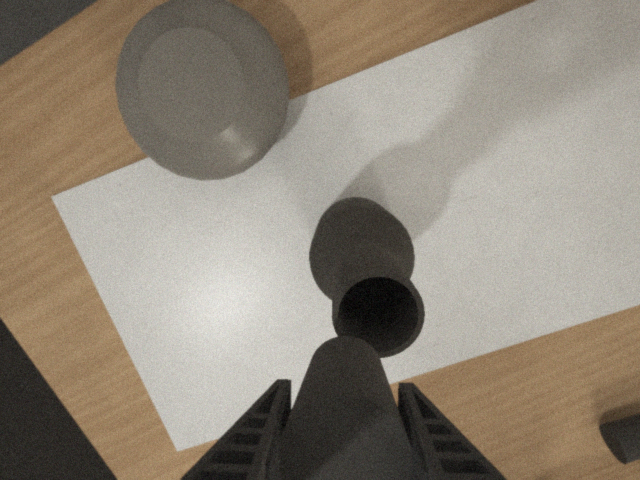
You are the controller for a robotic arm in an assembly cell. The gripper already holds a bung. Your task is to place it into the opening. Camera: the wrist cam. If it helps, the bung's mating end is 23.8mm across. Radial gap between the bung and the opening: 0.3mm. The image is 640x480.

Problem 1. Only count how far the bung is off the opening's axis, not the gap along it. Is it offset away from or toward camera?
Away
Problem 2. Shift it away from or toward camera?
Toward
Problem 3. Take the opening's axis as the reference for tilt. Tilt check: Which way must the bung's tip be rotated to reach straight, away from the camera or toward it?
The tip must be rotated 8° toward the camera.
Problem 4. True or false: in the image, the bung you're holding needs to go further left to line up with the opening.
False
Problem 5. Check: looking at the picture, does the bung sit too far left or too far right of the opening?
Too far left
